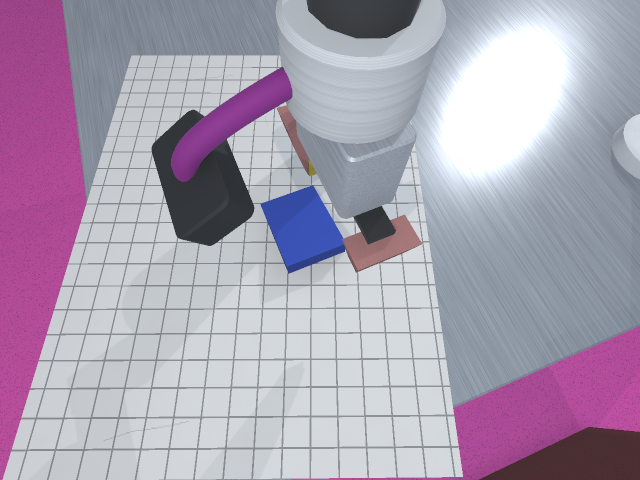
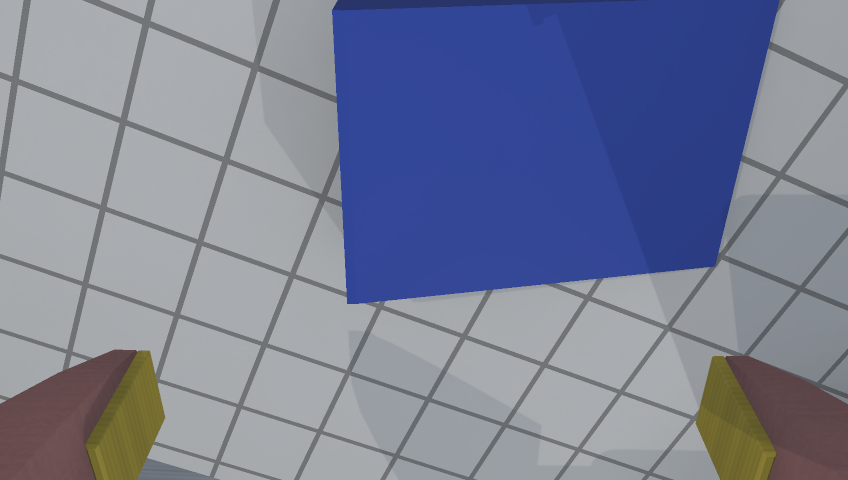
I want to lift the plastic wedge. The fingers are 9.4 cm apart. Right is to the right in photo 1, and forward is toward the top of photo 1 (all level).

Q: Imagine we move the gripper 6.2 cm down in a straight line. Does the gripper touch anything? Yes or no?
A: Yes
